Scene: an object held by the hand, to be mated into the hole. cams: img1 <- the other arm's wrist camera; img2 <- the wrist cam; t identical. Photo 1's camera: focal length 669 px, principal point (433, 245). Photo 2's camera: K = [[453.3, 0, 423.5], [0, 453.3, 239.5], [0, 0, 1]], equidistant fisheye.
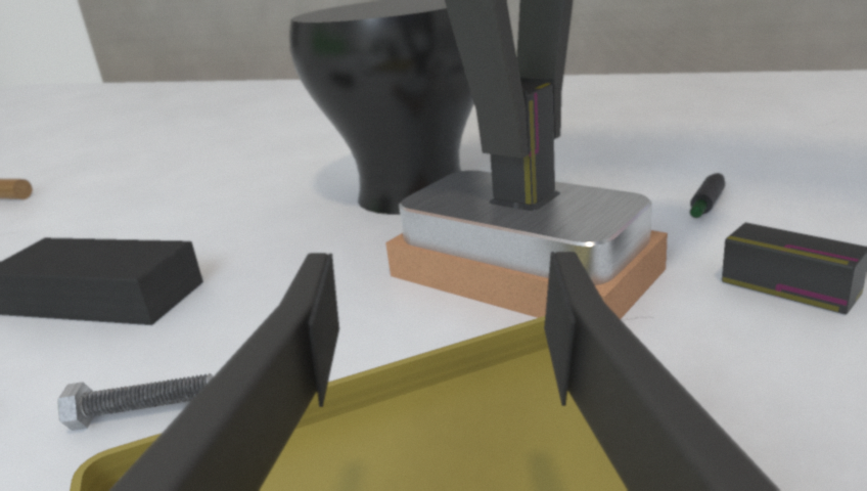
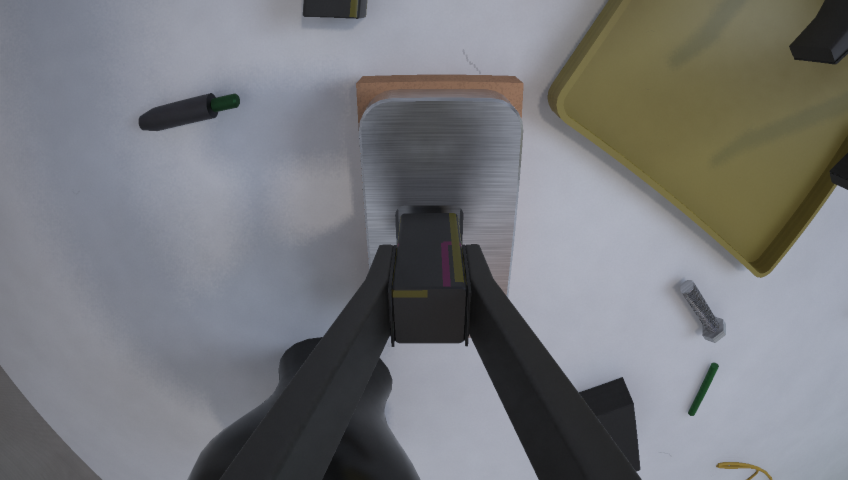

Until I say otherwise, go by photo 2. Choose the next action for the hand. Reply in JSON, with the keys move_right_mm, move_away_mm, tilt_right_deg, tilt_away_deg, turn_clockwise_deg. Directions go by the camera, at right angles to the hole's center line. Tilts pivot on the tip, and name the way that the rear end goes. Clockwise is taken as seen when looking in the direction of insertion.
{"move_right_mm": 0.0, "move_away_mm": -0.1, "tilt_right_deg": 0, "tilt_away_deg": 0, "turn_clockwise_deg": 0}
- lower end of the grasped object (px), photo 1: (524, 194)
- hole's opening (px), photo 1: (524, 197)
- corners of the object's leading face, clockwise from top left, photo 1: (492, 198), (516, 183), (555, 189), (532, 205)
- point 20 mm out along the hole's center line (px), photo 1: (522, 147)
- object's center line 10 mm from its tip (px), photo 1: (523, 169)
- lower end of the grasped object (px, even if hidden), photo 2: (429, 238)
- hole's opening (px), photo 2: (429, 235)
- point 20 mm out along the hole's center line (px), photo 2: (429, 268)
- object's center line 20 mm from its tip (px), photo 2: (429, 271)
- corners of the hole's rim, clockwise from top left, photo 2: (394, 205), (463, 205), (461, 263), (397, 263)
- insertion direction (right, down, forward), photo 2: [0.01, -0.49, 0.87]
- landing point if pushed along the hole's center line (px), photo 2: (429, 236)
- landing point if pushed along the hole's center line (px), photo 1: (524, 197)
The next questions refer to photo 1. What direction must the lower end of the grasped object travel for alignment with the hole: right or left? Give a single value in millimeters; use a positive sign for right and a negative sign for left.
0.1
